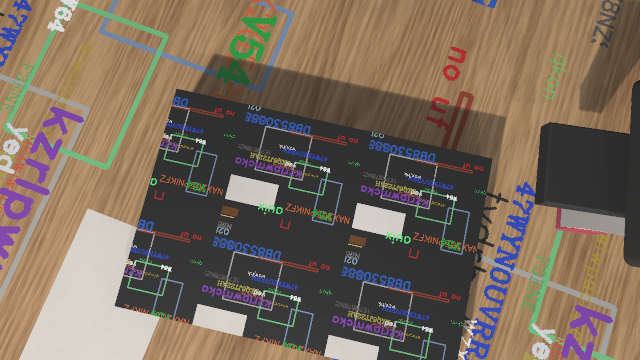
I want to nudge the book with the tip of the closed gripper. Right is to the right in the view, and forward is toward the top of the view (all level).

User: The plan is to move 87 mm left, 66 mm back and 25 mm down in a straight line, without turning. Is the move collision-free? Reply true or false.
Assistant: true
